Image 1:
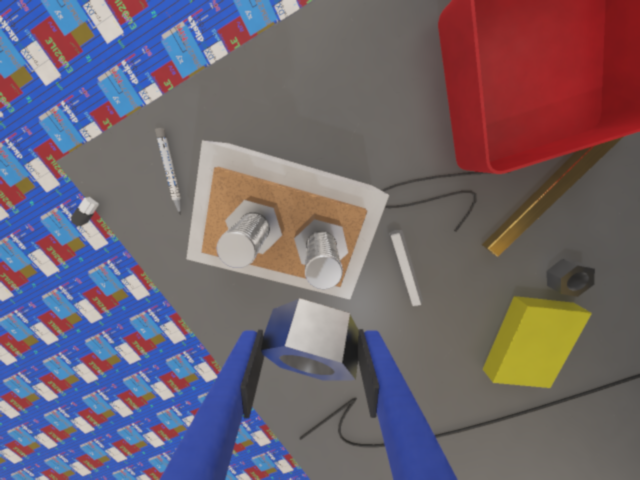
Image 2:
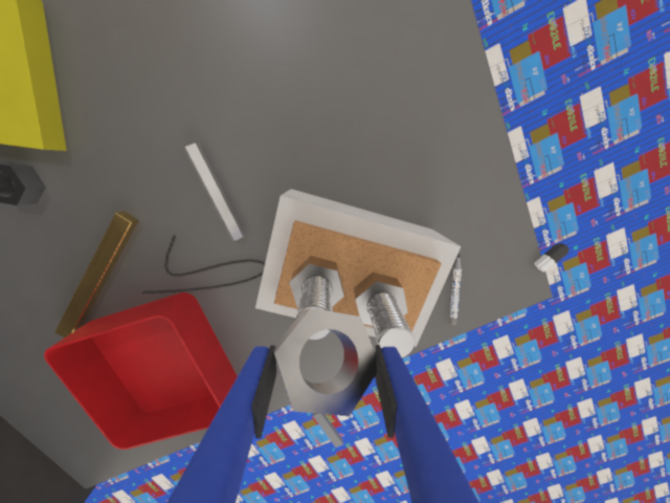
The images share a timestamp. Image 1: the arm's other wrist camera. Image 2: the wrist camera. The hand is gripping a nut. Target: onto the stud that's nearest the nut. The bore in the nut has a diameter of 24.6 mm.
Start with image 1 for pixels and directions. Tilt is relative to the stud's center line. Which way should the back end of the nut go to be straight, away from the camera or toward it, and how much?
Toward the camera, 31 degrees.
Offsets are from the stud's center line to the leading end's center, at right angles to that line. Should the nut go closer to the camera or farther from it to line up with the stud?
Closer
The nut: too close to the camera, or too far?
Too far
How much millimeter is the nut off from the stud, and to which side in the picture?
5 mm to the left
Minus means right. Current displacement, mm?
5 mm
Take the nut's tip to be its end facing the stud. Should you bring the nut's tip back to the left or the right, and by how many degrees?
The left, 15°
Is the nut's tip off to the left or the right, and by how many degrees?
The right, 15°
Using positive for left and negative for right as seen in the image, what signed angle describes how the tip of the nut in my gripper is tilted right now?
-15°
